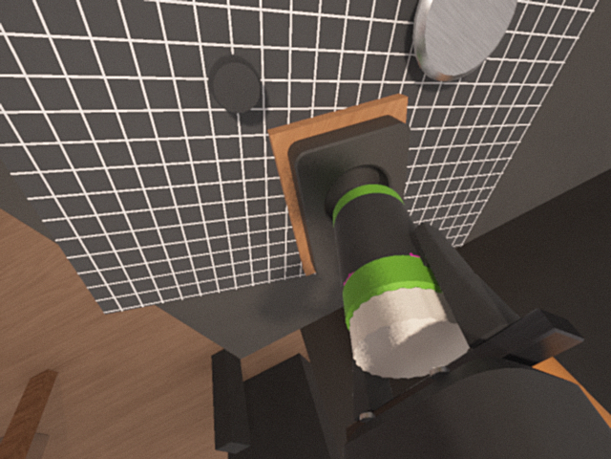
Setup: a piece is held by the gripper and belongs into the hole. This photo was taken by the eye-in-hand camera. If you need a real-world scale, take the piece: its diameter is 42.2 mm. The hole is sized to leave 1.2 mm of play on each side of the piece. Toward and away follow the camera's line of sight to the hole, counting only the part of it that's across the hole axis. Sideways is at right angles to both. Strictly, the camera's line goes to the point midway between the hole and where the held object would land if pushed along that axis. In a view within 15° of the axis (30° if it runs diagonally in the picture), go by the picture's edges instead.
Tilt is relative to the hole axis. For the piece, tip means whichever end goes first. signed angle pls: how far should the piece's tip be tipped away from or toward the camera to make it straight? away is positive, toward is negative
-13°
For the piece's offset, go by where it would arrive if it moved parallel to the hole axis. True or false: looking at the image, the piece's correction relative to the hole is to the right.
True
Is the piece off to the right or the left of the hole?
It's off to the left.
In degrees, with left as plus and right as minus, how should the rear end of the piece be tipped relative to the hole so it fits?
-12°
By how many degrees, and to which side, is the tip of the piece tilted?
12° to the right
